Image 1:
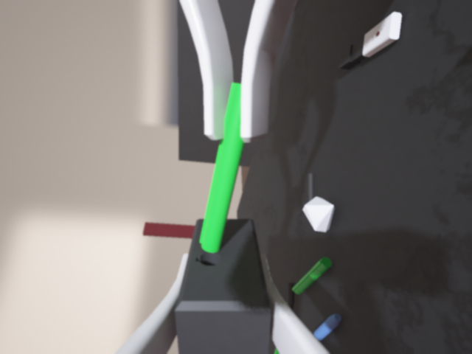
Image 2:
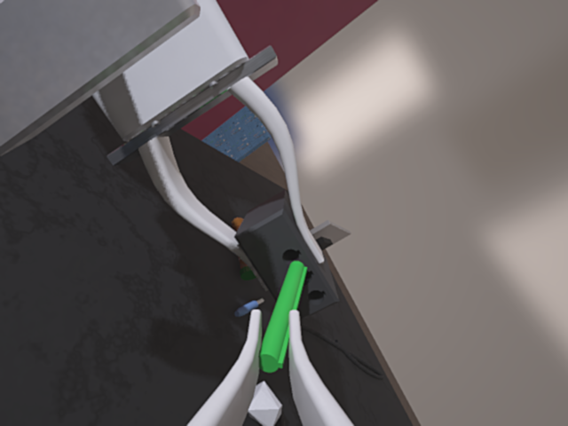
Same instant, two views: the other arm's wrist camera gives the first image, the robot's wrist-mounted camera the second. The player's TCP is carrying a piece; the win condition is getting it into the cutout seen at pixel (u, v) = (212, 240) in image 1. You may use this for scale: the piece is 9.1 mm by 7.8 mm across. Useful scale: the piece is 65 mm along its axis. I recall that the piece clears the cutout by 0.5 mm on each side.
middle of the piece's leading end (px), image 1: (210, 246)
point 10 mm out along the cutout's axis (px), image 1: (211, 220)
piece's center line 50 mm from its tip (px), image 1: (237, 128)
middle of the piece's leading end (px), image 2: (297, 267)
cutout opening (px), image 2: (303, 277)
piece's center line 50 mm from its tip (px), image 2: (276, 333)
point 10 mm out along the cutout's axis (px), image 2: (304, 286)
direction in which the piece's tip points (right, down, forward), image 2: [0.22, -0.35, 0.91]
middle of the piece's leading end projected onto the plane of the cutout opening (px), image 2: (297, 266)
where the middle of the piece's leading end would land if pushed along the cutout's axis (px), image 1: (210, 249)

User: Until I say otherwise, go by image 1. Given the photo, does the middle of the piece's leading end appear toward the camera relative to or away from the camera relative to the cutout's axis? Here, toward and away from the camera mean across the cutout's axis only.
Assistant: toward

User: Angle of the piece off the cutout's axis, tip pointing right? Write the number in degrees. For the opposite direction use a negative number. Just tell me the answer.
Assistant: -12

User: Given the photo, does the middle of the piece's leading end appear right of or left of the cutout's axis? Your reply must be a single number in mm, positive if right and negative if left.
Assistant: -0.6

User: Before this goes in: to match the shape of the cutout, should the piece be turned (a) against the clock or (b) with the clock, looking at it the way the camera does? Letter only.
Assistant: a

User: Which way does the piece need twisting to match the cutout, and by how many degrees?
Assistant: Counterclockwise, 31°

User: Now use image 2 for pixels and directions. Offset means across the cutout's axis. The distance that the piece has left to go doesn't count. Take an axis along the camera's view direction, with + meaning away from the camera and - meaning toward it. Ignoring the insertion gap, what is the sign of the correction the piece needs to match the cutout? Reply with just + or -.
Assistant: +
